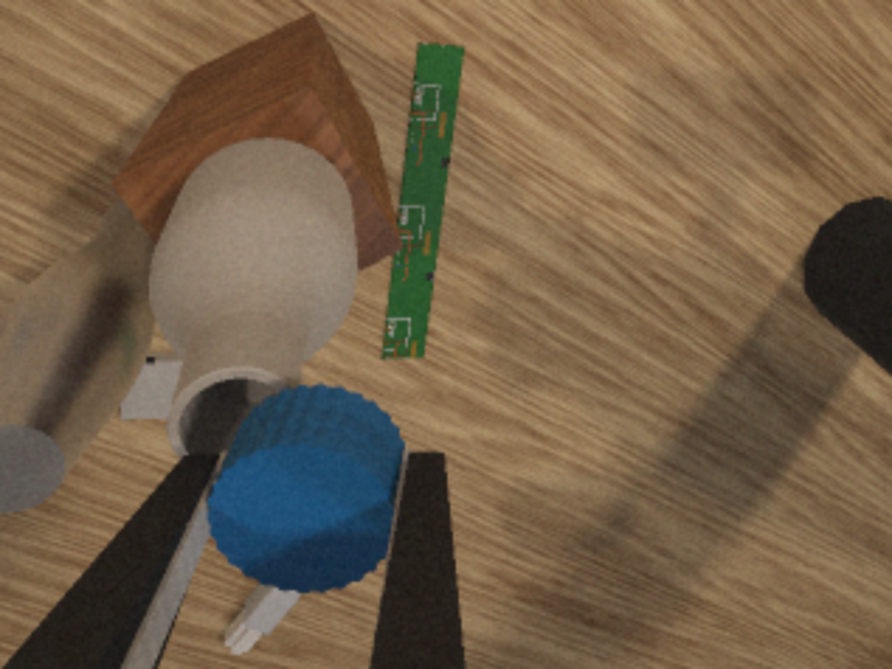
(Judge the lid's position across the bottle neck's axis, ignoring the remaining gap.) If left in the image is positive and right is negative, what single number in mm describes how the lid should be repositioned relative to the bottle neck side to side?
+12.8 mm
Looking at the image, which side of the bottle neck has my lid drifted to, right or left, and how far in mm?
Right, 12.8 mm
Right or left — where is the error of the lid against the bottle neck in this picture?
Right
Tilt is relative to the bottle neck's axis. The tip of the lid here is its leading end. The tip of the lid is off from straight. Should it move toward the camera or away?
away
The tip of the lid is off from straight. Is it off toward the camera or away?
toward
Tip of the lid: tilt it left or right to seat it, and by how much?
Left by 13.2°
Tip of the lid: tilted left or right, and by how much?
Right by 13.2°
